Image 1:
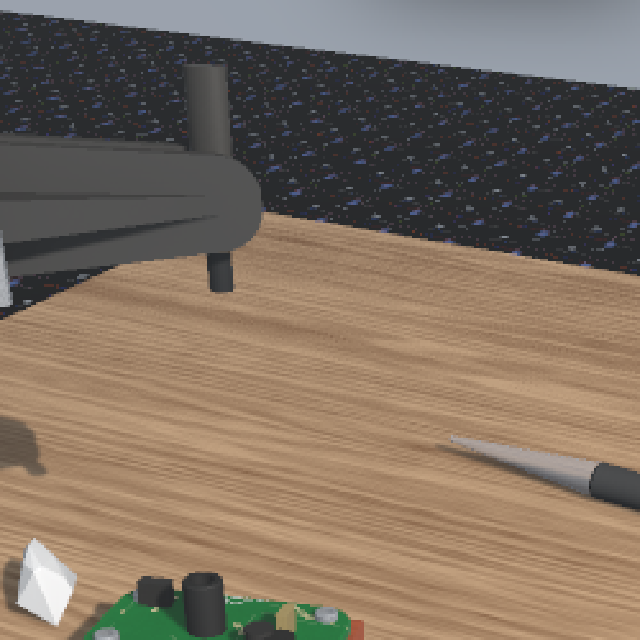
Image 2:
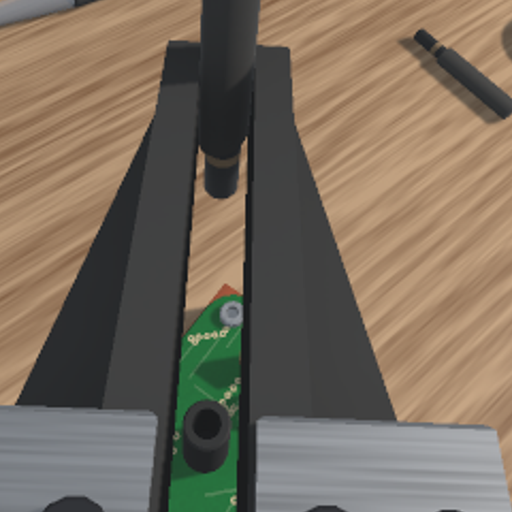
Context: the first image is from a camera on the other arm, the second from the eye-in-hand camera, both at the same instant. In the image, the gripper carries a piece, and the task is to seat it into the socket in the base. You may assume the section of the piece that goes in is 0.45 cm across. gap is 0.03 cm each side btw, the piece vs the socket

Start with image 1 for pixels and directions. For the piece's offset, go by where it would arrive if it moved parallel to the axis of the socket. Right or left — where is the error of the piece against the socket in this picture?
Right
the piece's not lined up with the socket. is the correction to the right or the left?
to the left
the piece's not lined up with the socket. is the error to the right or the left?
to the right
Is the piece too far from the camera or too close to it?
Too far from the camera, by 1.9 mm.
